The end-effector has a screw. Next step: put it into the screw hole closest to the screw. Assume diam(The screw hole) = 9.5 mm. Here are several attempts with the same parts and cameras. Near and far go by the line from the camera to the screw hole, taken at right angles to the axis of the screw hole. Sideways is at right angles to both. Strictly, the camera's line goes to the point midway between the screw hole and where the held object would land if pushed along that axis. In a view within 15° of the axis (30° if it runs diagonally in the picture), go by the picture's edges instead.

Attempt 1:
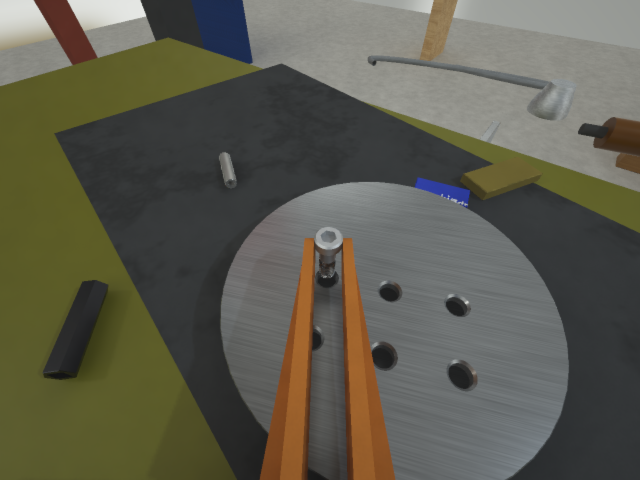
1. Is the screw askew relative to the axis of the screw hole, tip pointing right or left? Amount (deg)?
Left, 1 degree

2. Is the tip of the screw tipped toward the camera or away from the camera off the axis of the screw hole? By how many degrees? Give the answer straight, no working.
Away, 1 degree

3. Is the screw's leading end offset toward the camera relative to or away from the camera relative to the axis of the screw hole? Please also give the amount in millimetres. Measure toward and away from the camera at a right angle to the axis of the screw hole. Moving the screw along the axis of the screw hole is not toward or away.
Away, 3.1 mm

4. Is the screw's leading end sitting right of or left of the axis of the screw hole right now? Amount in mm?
Left, 0.2 mm

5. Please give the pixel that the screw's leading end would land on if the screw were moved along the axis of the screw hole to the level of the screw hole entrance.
(326, 272)

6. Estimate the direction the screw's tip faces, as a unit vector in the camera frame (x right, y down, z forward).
[-0.01, 0.63, 0.78]

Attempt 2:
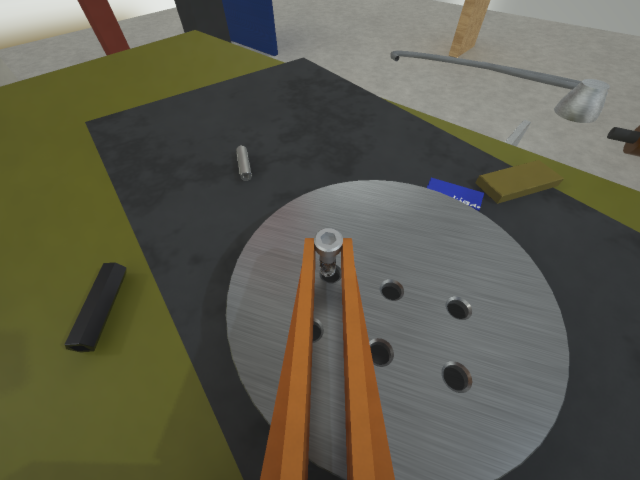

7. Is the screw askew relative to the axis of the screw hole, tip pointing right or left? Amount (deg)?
0 degrees

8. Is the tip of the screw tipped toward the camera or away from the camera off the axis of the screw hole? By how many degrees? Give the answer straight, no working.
Away, 4 degrees

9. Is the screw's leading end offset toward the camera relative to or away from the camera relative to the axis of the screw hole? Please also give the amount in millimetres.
Away, 0.7 mm

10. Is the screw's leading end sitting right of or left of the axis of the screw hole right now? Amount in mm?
Left, 1.7 mm

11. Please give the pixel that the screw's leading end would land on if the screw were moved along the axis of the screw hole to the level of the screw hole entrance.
(327, 271)

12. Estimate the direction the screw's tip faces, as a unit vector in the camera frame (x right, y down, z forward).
[0.01, 0.57, 0.82]

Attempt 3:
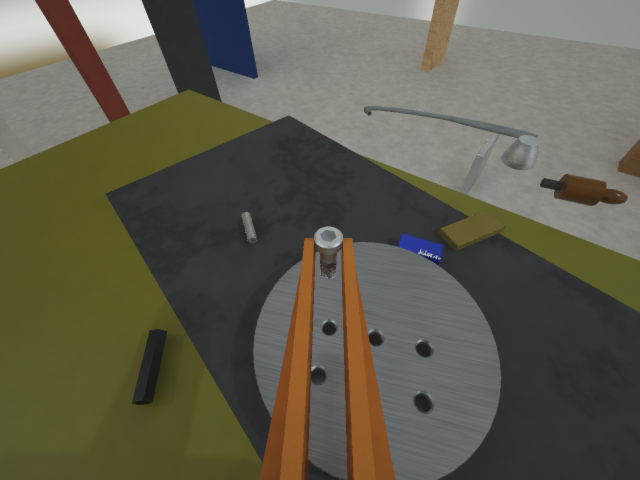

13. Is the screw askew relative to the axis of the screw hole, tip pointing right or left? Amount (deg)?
Left, 1 degree

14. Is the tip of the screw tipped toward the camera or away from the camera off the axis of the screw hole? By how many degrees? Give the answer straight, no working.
Toward, 1 degree

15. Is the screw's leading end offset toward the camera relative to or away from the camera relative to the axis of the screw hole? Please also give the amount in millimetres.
0.0 mm

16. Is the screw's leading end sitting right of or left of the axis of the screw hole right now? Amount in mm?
0.0 mm

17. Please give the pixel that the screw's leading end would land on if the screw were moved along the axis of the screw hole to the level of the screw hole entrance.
(329, 327)

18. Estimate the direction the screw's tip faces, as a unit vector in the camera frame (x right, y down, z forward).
[0.02, 0.66, 0.76]

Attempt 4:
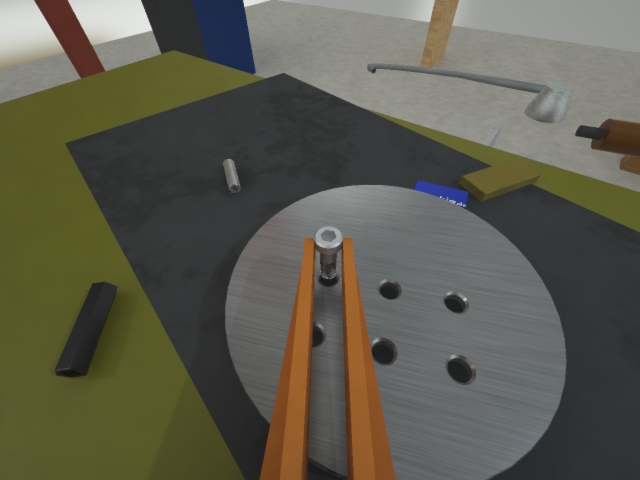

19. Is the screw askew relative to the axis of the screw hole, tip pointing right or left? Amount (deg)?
0 degrees

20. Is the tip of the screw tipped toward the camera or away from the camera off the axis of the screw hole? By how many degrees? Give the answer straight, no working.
0 degrees

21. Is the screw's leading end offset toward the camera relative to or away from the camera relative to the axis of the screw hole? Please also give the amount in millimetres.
0.0 mm

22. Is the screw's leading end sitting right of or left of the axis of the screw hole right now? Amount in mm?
0.0 mm

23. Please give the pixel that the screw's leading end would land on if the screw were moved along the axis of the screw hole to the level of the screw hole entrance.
(328, 277)

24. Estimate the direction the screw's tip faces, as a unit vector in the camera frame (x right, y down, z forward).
[0.02, 0.66, 0.76]

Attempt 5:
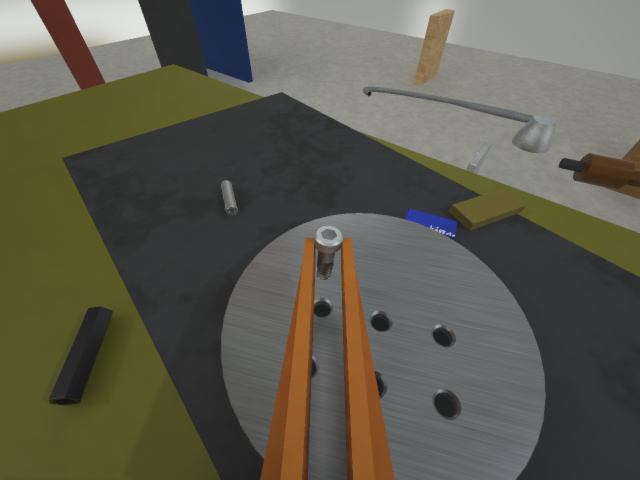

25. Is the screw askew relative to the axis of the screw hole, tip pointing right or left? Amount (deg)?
Left, 3 degrees

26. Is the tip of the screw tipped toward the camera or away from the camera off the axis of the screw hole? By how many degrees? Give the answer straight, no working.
Toward, 2 degrees

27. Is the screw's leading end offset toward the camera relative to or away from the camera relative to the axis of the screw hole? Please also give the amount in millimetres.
Away, 7.8 mm

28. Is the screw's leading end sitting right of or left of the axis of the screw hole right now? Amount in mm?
Right, 0.2 mm

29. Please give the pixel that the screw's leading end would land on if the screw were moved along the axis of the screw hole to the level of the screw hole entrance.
(322, 294)

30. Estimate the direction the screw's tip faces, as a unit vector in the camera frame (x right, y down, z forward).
[-0.07, 0.70, 0.71]

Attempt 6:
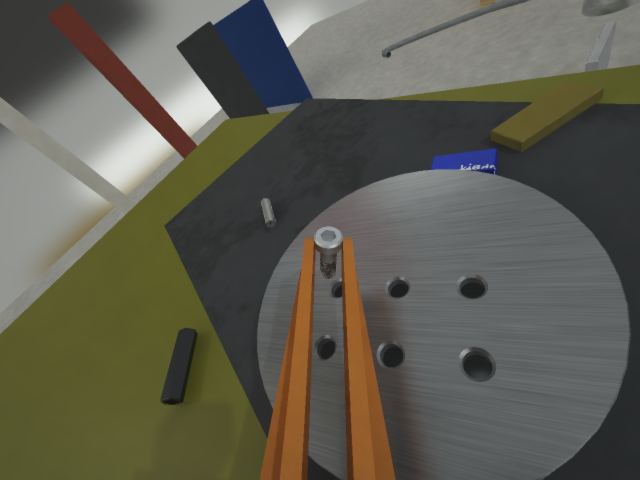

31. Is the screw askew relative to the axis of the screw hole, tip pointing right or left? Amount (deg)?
Left, 21 degrees

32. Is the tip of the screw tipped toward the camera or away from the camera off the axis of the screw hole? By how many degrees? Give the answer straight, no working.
Away, 15 degrees

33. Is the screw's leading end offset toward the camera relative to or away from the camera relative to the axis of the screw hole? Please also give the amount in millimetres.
Away, 1.5 mm

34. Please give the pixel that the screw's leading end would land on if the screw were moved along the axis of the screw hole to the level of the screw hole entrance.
(338, 285)

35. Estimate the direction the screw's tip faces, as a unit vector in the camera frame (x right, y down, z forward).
[0.02, 0.66, 0.76]
